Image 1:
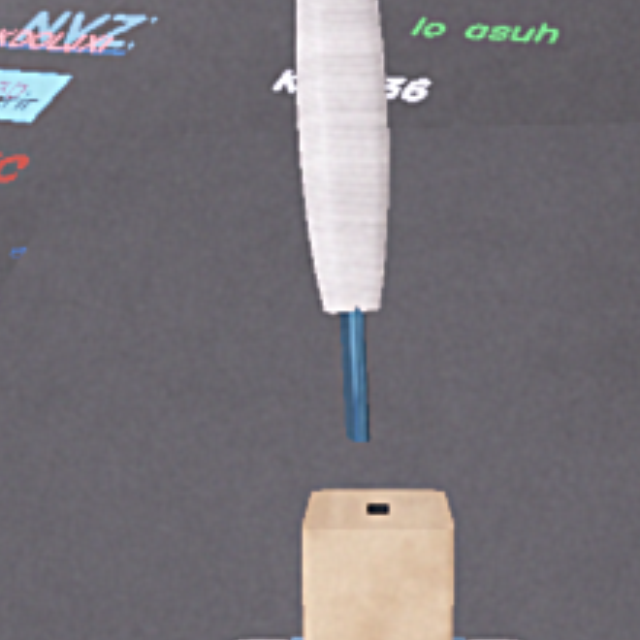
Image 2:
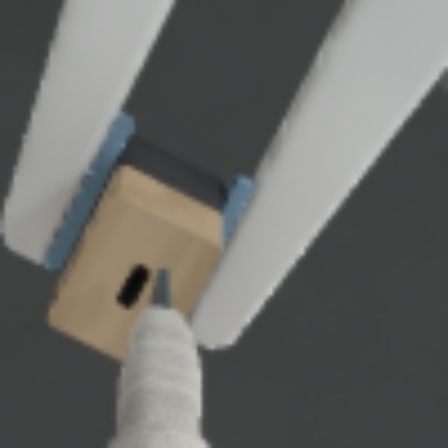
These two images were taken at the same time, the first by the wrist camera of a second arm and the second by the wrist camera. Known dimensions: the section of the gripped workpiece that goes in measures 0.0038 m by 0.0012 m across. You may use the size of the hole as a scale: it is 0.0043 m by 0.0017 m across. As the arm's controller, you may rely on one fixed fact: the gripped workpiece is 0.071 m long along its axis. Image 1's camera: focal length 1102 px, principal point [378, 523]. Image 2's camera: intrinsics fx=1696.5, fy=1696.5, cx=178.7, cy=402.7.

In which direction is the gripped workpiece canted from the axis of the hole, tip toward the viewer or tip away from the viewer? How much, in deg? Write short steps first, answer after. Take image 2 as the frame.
If it were straight, the gripped workpiece would be seen about 19° from end-on
It's seen about 20° from end-on
Its back end leans 20 - 19 = 1° away from the viewer, so its tip points toward the viewer
So: toward, 1°

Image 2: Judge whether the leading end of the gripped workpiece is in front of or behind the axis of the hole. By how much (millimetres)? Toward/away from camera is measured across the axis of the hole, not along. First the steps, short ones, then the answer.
Image 2: tip at [160, 288], hole at [133, 286]
Image 1: tip at [357, 439], hole at [378, 508]
Let g be the gap along the axis, d the offset away from image 2's camera, and s the offset to the right in image 2
s ≈ 2.3 mm
In image 2 it looks -0.2 mm out along the axis: 0.33 g + 0.94 d - 0.02 s = -0.2
In image 1 it looks 5.1 mm out along the axis: 0.98 g + 0.21 d - 0.07 s = 5.1
Solving: g = 5.8 mm, d = -2.2 mm
So: in front, 2.2 mm

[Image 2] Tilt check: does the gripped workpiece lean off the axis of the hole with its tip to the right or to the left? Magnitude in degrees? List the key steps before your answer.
Tip at [160, 288]
20 mm back along its center line: [159, 383]
If it were straight, that would be at [148, 377]
The difference has a component of 11.3 px to the right
At about 13.72 px/mm, that's 11.3 / 13.72 = 0.8 mm
Its back end leans asin(0.8 / 20) = 2° that way, so its tip points to the left
So: left, 2°

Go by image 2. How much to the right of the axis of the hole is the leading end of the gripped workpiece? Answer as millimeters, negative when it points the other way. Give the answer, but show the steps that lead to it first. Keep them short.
Tip at [160, 288], hole at [133, 286]
Gap along the axis ≈ 5.8 mm
Pushed straight in, it lands at [163, 267]
Its miss has a component of 26.3 px to the right
Scale that way ≈ 11.48 px/mm
Offset = 26.3 / 11.48 = 2.3 mm
So: 2.3

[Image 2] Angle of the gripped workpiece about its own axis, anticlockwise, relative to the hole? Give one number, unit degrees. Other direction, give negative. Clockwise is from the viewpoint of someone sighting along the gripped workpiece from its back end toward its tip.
14
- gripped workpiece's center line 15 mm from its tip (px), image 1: [347, 225]
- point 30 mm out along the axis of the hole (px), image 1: [378, 90]
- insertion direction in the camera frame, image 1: [0.00, 0.97, 0.23]
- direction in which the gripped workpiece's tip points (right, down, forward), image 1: [0.04, 0.97, 0.23]
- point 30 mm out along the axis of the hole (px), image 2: [109, 422]
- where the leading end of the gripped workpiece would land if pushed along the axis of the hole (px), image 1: [358, 517]

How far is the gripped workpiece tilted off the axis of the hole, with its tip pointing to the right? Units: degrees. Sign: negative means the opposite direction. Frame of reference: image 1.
3
